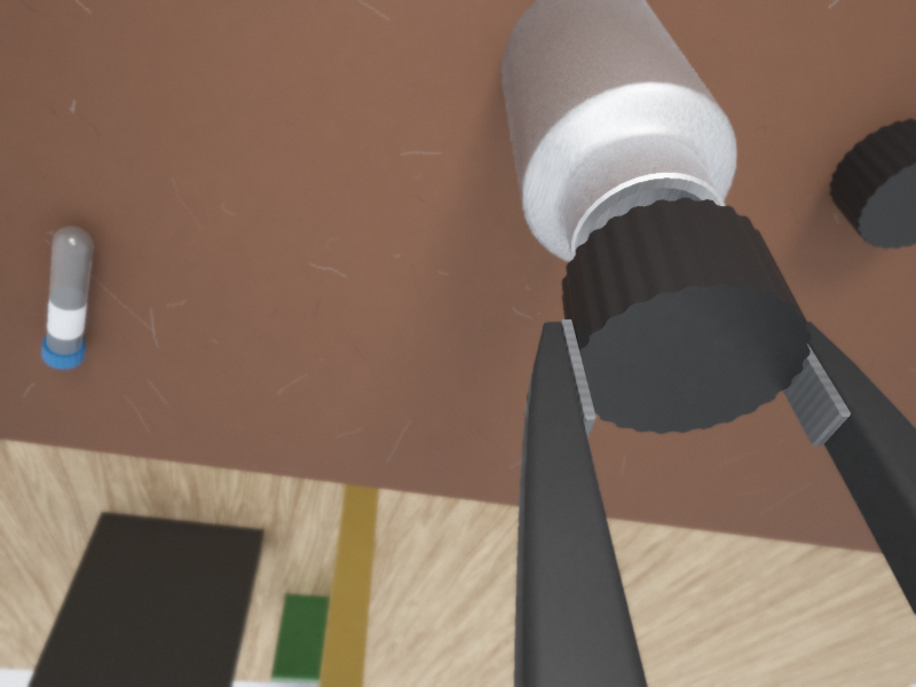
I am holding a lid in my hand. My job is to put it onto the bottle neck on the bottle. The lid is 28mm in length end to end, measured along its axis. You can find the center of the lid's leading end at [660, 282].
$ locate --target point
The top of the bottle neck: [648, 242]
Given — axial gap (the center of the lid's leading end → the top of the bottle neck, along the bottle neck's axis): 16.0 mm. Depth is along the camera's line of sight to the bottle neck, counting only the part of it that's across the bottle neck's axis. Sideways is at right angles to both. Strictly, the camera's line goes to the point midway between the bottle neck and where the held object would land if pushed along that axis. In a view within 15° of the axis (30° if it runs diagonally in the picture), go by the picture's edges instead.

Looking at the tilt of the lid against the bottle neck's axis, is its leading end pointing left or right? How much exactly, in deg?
2° right
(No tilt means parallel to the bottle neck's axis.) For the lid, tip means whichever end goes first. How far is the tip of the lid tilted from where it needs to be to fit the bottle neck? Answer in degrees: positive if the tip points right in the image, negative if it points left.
+2°
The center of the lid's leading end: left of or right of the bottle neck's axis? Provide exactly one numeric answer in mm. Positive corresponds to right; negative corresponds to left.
-1
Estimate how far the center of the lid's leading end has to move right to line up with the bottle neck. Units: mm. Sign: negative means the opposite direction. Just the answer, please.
1
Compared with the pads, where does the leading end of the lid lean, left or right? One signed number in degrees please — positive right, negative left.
5
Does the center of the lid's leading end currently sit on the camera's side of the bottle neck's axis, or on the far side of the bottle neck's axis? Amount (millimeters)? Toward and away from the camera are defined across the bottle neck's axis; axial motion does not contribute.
1 mm to the camera's side
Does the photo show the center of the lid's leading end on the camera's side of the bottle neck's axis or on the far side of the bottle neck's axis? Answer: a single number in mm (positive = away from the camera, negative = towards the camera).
-1
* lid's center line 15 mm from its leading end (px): [673, 326]
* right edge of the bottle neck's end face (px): [723, 212]
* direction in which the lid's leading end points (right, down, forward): [0.03, -0.73, 0.68]
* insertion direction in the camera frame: [-0.02, -0.74, 0.68]
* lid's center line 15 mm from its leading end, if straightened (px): [677, 326]
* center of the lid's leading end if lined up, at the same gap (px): [663, 283]
